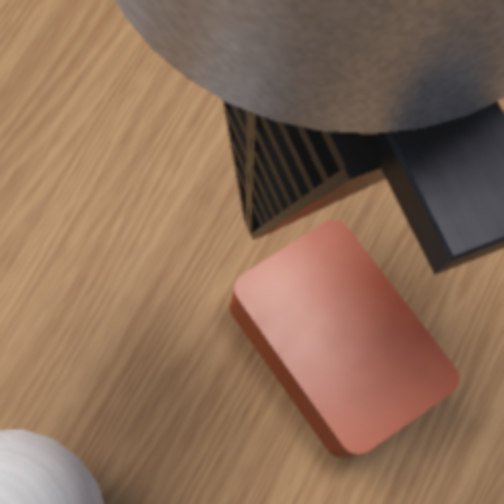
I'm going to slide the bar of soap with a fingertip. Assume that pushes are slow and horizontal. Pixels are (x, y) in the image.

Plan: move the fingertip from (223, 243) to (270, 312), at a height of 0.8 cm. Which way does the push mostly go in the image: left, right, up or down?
down

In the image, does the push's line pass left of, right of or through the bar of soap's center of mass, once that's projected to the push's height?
Left of it

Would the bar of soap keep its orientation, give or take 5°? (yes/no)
no
